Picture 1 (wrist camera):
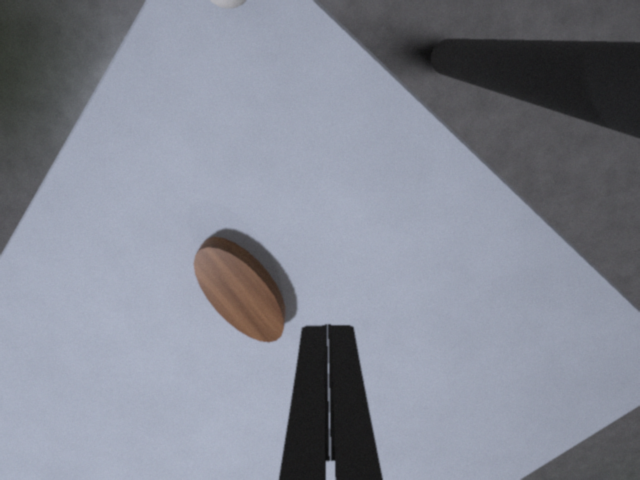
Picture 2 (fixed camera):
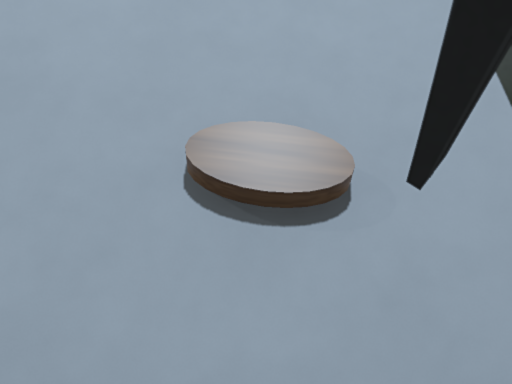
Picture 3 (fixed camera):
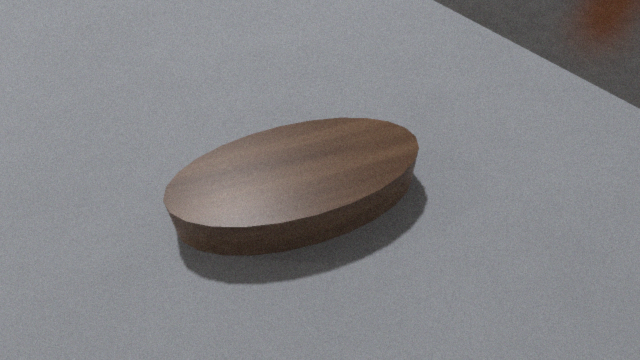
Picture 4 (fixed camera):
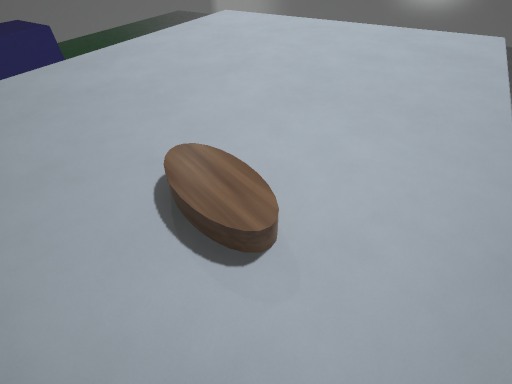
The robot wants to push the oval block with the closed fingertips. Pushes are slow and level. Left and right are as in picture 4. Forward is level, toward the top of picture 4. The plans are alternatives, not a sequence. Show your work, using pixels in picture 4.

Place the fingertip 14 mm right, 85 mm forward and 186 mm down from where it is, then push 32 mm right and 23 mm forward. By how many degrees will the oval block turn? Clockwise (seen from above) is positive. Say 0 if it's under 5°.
Center of mass: (217, 190)
Path: (149, 226) to (209, 197)
The line of the push goes through the center of mass.
That leaves almost no lever to turn it.
Answer: 0

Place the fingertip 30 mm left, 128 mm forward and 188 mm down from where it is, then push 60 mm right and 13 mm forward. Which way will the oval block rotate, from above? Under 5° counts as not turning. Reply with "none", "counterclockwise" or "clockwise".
Center of mass: (217, 190)
Path: (104, 181) to (192, 169)
Looking along the push, its line passes 33 mm left of the center of mass.
Pushing on the left turns it clockwise.
Answer: clockwise

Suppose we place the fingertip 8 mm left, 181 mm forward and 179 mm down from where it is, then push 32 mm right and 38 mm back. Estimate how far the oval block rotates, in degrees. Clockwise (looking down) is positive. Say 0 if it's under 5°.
Center of mass: (217, 190)
Path: (152, 130) to (183, 157)
The line of the push goes through the center of mass.
That leaves almost no lever to turn it.
Answer: 0

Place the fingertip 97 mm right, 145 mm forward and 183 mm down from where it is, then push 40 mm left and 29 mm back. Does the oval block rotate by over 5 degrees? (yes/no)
Center of mass: (217, 190)
Path: (286, 159) to (227, 187)
Looking along the push, its line passes 1 mm left of the center of mass.
That leaves almost no lever to turn it.
Answer: no

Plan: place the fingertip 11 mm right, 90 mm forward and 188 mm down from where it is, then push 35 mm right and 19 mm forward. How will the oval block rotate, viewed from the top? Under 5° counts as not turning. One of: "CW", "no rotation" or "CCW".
Center of mass: (217, 190)
Path: (147, 223) to (210, 199)
The line of the push goes through the center of mass.
That leaves almost no lever to turn it.
Answer: no rotation
